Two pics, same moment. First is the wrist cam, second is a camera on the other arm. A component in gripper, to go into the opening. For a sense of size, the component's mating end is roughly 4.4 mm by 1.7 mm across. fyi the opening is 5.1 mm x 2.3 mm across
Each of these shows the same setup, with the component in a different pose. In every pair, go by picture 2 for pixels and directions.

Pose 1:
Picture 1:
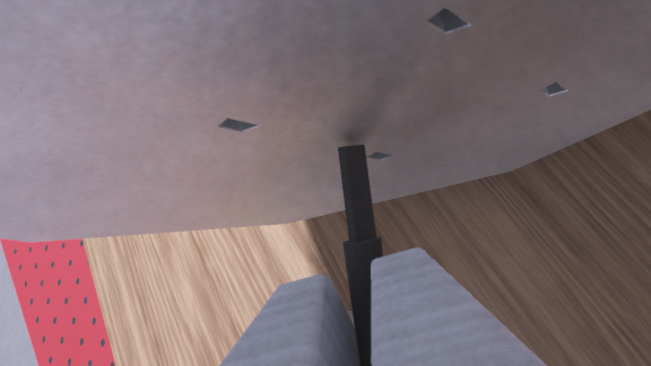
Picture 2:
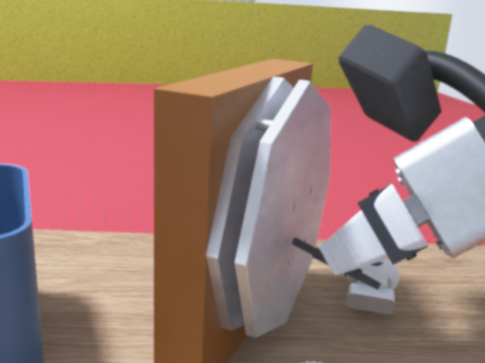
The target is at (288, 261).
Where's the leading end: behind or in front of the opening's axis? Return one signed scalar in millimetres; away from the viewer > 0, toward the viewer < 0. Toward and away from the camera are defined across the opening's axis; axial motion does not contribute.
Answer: -2.8

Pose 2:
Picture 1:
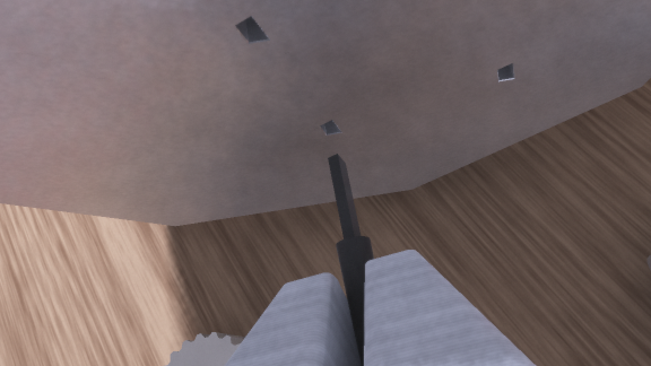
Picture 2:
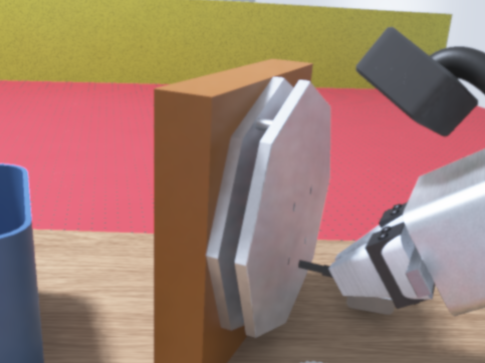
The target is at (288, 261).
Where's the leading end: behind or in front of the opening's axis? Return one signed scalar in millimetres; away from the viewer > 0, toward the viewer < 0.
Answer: 0.0
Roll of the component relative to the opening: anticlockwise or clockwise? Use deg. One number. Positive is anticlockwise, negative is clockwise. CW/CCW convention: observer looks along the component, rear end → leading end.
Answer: 0

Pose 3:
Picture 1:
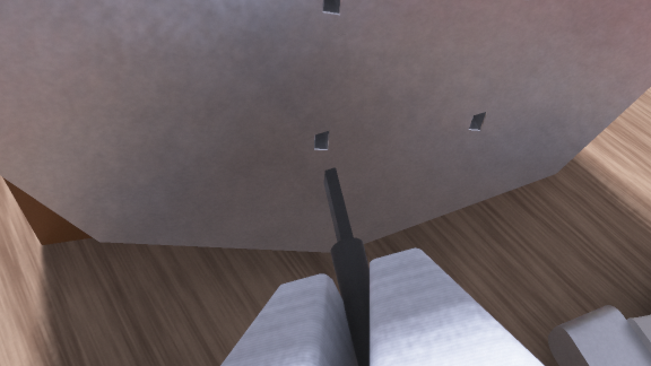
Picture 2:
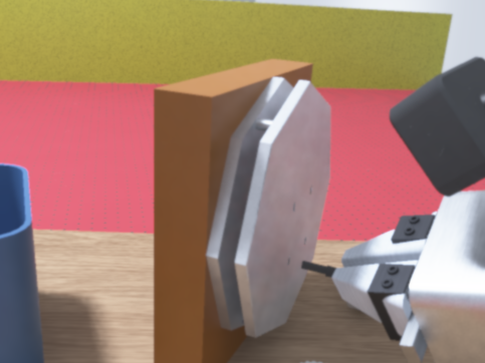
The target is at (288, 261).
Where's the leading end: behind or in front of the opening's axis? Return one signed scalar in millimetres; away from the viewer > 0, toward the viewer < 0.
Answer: -0.1
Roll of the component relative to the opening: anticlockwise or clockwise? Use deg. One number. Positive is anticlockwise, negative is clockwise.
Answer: 0

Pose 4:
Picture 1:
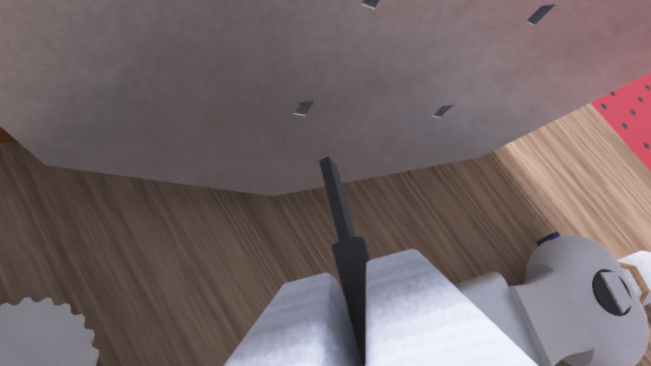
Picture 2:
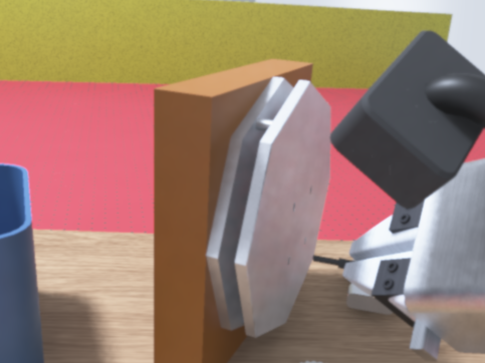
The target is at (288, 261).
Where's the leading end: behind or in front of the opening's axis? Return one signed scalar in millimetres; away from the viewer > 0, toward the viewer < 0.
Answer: -2.2
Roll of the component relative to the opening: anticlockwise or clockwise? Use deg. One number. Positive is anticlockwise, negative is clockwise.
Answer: 38

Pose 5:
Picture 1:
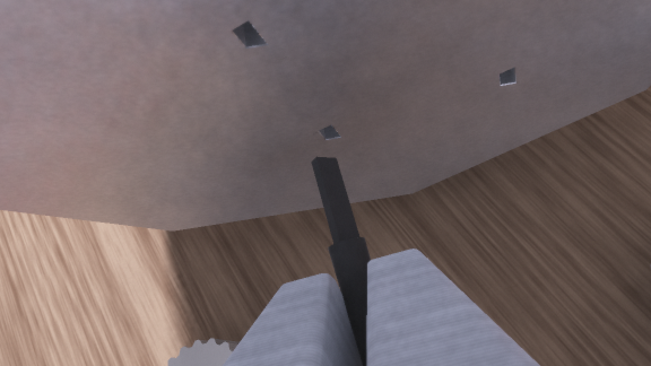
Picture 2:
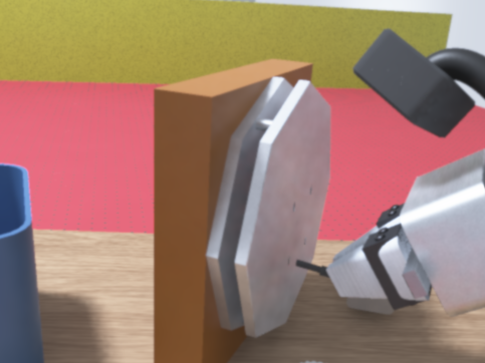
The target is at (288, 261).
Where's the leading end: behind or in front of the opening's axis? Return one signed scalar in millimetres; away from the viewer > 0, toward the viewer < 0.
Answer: -1.9
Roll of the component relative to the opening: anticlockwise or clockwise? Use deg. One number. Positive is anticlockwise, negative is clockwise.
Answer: 30
